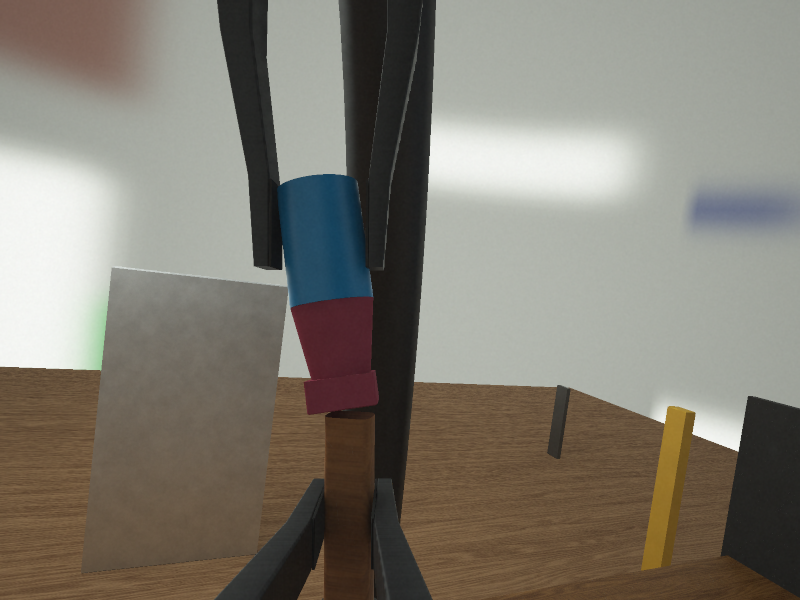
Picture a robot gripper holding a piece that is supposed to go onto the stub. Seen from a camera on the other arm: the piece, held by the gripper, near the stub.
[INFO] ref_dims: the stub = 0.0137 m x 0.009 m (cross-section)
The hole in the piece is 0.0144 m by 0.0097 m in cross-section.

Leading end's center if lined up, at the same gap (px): (350, 407)
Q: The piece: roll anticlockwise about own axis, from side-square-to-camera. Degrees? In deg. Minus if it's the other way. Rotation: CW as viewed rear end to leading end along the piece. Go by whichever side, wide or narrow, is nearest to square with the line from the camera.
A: -7
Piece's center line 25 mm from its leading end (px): (334, 322)
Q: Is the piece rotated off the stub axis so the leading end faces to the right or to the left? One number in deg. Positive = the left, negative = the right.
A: -8
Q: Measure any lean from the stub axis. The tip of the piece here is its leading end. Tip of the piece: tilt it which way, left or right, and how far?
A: 8° to the left
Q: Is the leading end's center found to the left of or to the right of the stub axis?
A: Left
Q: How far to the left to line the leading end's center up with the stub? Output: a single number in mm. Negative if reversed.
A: -1.5
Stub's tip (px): (350, 414)
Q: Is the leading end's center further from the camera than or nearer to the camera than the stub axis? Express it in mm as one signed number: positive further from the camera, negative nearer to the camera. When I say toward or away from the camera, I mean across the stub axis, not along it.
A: 1.0
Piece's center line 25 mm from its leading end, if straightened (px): (345, 321)
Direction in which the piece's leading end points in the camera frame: [0.14, 0.98, -0.11]
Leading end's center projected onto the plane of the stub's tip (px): (345, 414)
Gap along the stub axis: 2.1 mm
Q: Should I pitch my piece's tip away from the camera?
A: Yes.
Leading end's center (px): (345, 406)
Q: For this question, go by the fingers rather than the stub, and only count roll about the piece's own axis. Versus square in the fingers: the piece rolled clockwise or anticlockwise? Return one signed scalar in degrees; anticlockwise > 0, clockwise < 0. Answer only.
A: 0
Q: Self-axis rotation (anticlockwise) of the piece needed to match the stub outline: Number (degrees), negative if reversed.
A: -14
